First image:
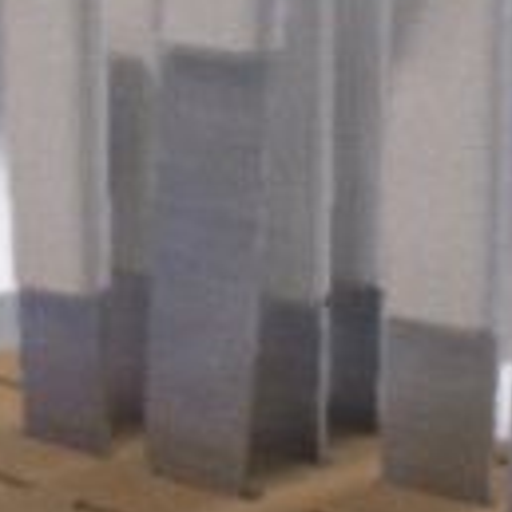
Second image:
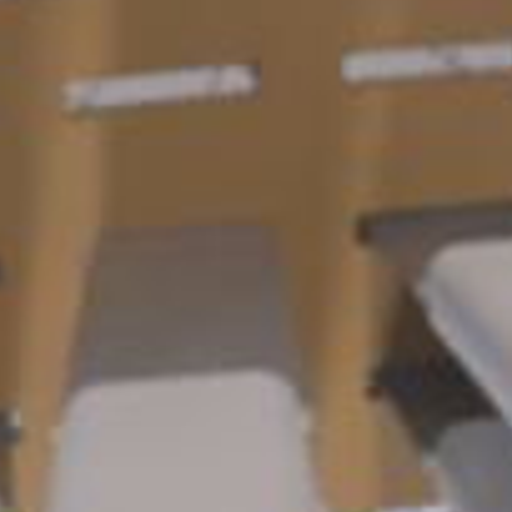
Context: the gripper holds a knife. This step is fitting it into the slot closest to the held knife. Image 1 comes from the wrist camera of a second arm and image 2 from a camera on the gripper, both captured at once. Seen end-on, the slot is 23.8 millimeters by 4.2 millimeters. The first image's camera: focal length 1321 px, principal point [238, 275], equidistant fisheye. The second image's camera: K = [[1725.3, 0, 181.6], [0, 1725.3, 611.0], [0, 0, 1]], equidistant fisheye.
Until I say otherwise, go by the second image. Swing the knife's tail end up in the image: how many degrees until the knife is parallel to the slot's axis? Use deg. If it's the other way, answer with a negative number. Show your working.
Leading end at [182, 228]
50 mm back along its center line: [182, 345]
If it were straight, that would be at [227, 341]
The difference has a component of 3.6 px down in the image
At about 9.79 px/mm, that's 3.6 / 9.79 = 0.4 mm
Its tail end leans asin(0.4 / 50) = 0° that way
Answer: 0

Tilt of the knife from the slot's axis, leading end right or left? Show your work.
Leading end at [182, 228]
50 mm back along its center line: [182, 345]
If it were straight, that would be at [227, 341]
The difference has a component of 45.0 px left
At about 10.21 px/mm, that's 45.0 / 10.21 = 4.4 mm
Its tail end leans asin(4.4 / 50) = 5° that way, so its leading end points right
Answer: Right

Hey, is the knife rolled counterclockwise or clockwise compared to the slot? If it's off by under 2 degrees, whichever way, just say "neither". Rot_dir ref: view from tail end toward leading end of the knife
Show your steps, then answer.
Across its leading end, its midline runs from [99, 235] to [265, 221]
Matched to the slot, that would run from [99, 236] to [265, 220]
So it's rolled about 0°
Answer: neither

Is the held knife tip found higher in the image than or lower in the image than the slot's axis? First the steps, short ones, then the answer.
Leading end at [182, 228], slot at [178, 251]
Gap along the axis ≈ 1.1 mm
Pushed straight in, it lands at [181, 226]
Its miss has a component of 24.9 px up in the image
Scale that way ≈ 7.69 px/mm
Offset = 24.9 / 7.69 = 3.2 mm
Answer: Higher

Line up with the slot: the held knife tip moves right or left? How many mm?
Left, 0.3 mm
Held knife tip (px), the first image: [191, 481]
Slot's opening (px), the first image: [205, 482]
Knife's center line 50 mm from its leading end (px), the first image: [209, 204]
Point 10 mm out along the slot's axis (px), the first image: [205, 429]
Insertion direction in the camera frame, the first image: [0.00, 0.98, 0.21]
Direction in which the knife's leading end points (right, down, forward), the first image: [-0.07, 0.96, 0.26]
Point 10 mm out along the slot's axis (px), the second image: [186, 270]
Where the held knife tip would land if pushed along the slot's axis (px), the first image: [191, 486]

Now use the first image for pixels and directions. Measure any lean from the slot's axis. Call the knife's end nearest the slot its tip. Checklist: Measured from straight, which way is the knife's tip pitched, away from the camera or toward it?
The tip is pitched 3° away from the camera.

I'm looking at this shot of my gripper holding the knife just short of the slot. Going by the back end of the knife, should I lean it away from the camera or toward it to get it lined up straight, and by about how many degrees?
Away from the camera, 3°
